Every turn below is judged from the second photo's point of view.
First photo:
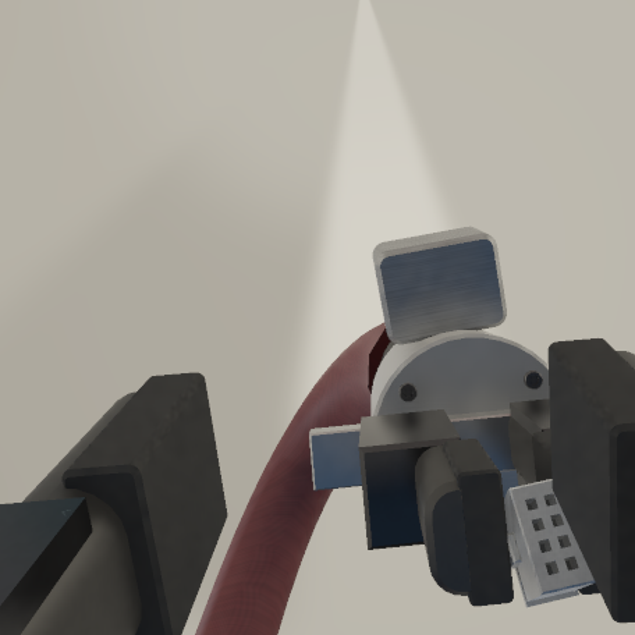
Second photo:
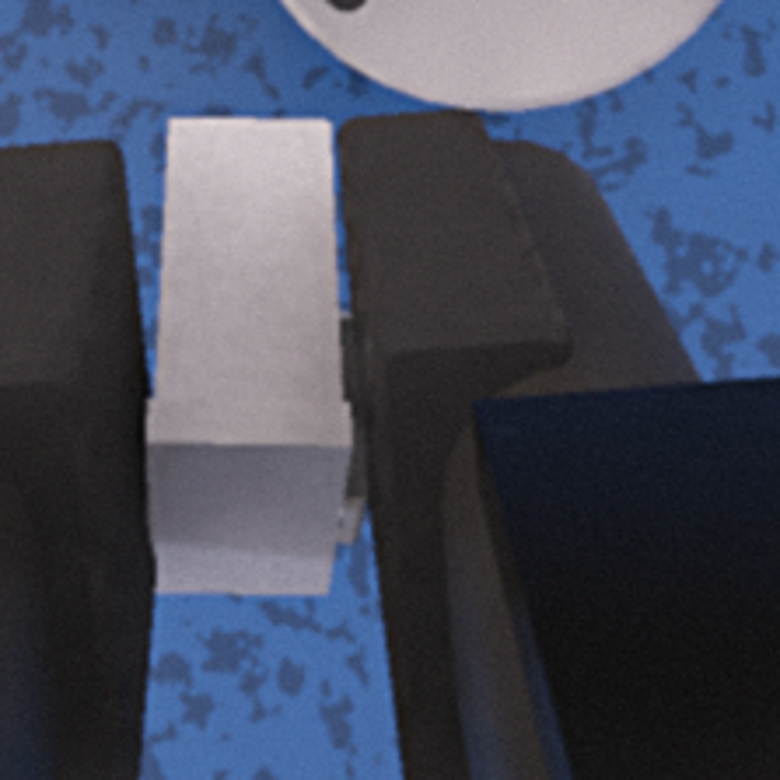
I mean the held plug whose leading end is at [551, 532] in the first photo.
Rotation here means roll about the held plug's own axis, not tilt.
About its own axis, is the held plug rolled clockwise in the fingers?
yes
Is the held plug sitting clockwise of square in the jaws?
yes
